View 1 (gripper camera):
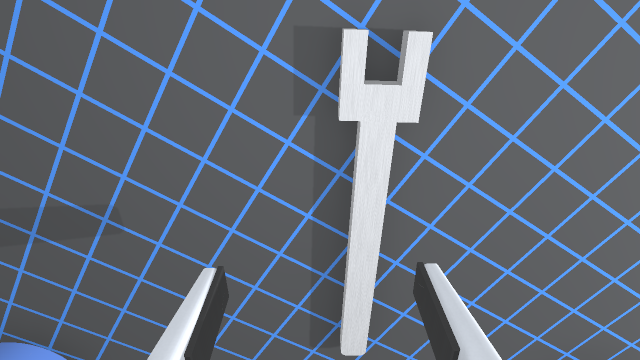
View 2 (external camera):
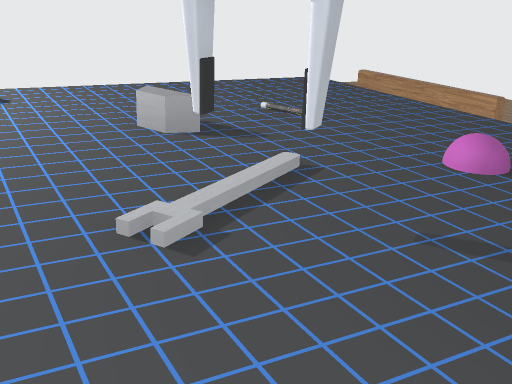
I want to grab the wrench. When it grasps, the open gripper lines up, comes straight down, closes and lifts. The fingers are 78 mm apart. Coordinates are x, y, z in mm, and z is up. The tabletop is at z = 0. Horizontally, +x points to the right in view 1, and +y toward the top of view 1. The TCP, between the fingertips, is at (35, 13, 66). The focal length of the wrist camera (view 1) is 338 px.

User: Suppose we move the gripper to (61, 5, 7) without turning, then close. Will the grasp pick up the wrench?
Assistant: Yes.

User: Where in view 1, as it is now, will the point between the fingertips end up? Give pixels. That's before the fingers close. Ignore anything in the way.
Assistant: (363, 216)

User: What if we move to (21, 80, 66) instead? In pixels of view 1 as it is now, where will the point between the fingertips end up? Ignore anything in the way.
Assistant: (275, 121)

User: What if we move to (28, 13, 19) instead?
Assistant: (305, 217)

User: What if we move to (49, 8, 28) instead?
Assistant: (344, 233)

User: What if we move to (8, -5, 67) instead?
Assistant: (258, 312)
